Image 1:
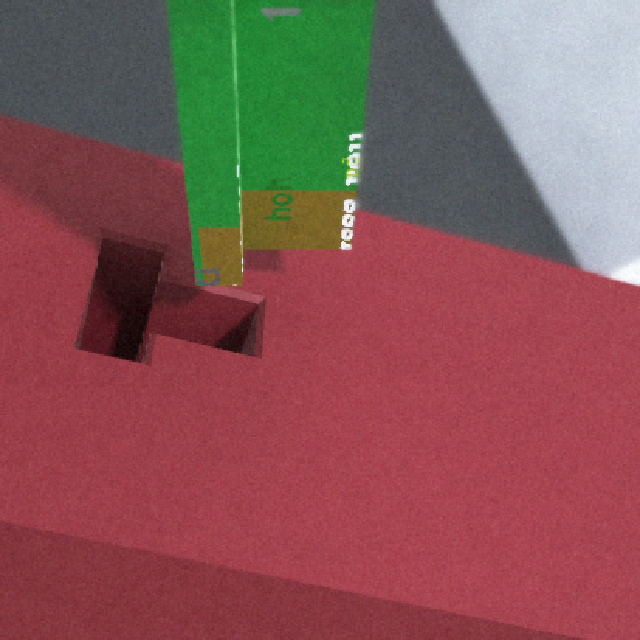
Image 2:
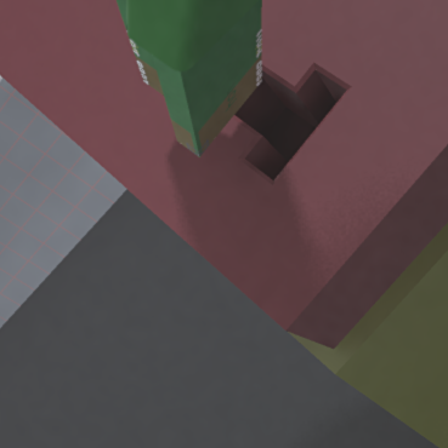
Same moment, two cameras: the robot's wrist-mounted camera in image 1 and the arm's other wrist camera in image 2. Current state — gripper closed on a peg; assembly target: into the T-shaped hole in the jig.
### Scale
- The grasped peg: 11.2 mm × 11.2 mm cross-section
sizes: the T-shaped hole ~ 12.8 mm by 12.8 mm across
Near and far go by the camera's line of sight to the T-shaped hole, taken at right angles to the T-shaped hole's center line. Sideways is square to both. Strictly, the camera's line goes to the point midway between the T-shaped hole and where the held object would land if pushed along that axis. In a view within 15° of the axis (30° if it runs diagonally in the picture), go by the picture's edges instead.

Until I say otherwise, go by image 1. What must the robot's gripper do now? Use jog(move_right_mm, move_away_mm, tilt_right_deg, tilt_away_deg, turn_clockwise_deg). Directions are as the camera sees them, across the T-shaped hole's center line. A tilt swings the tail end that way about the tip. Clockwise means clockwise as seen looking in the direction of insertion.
jog(-5.2, -5.0, 13, 15, 4)
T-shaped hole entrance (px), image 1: [175, 305]
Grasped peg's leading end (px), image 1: [274, 226]
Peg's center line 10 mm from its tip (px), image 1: [274, 126]
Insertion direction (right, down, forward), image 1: [-0.28, 0.69, 0.67]
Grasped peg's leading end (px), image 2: [192, 92]
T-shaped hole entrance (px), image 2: [269, 106]
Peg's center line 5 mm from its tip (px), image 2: [188, 72]
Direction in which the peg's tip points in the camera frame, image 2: [0.16, 0.12, 0.98]
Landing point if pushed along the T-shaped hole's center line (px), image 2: [213, 112]
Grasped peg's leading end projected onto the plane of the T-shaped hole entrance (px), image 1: [252, 286]

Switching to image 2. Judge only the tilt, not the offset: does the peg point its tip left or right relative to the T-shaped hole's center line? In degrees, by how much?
15 degrees left

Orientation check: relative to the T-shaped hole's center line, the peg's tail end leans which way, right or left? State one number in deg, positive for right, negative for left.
15
